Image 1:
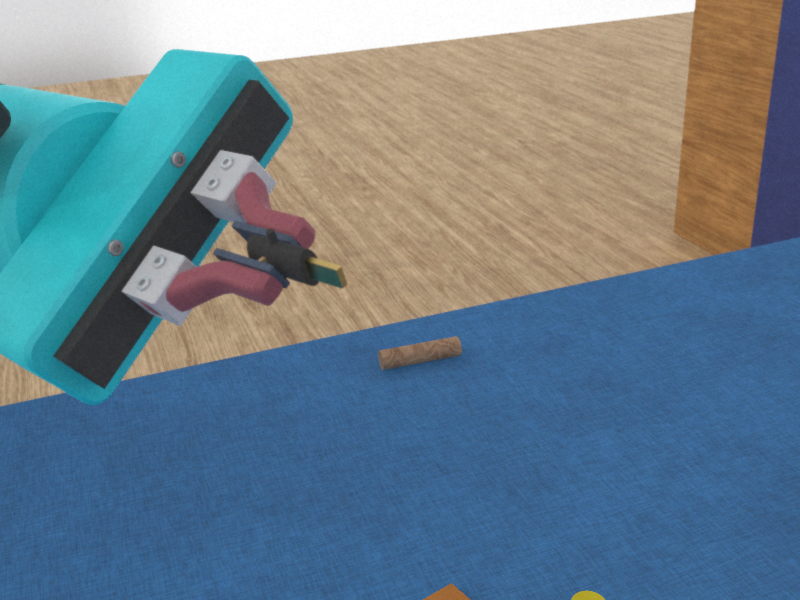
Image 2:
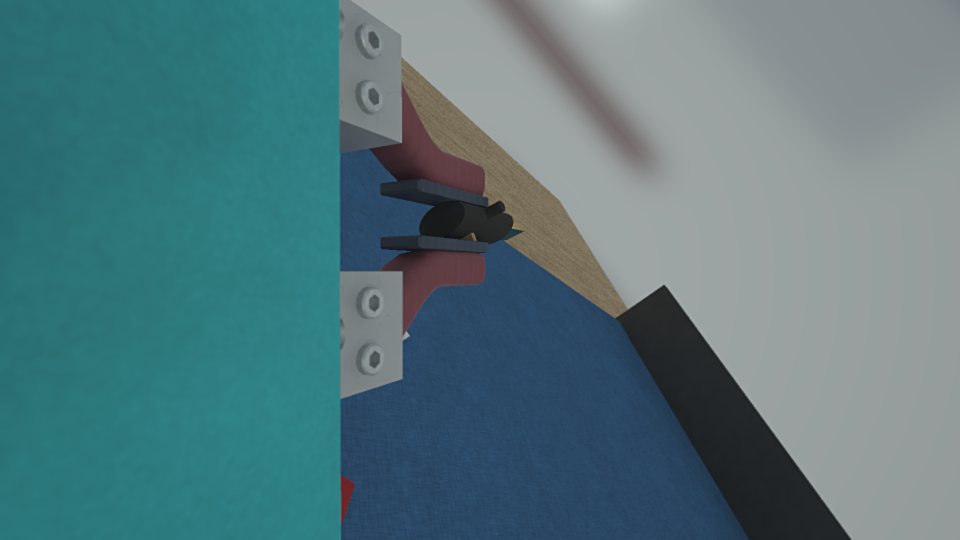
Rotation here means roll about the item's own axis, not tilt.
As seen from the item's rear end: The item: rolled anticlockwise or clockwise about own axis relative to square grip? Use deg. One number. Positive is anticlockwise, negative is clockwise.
22

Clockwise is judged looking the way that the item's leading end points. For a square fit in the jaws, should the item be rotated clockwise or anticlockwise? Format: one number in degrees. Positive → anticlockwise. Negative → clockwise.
-22

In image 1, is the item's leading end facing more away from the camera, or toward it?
toward
